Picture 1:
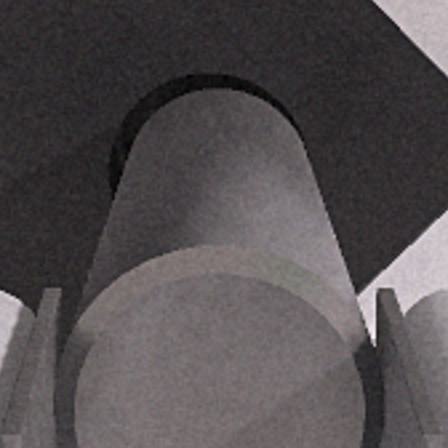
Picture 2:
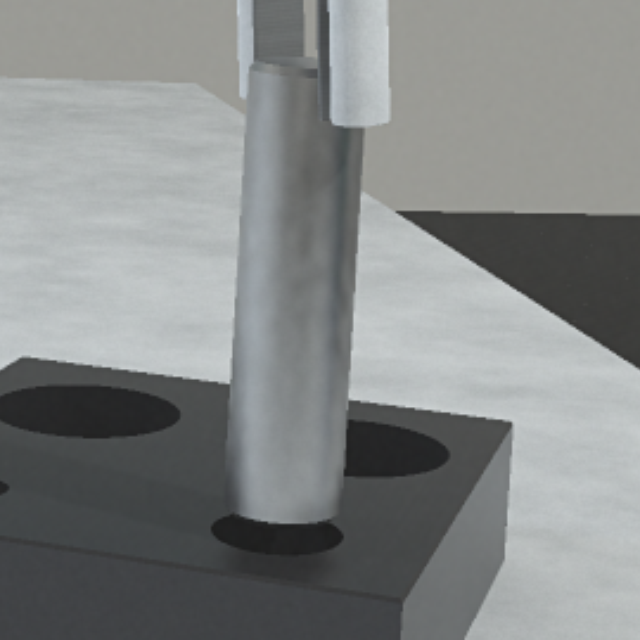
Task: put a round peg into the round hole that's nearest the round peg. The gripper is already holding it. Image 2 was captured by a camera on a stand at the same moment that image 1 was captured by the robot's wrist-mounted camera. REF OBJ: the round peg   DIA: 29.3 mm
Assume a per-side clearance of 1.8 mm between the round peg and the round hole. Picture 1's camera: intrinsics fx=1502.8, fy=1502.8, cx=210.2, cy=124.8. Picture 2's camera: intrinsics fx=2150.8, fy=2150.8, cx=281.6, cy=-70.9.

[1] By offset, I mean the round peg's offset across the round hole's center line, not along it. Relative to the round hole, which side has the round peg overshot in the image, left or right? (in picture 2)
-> Right

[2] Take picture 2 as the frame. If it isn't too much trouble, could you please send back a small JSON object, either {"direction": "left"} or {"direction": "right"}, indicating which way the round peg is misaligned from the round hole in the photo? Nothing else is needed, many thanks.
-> {"direction": "right"}

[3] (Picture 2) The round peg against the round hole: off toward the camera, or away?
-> toward the camera

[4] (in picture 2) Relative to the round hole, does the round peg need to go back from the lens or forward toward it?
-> Back from the lens, 1.1 mm.

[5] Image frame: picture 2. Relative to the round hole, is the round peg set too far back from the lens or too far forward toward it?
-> Too far forward toward the lens, 1.1 mm.
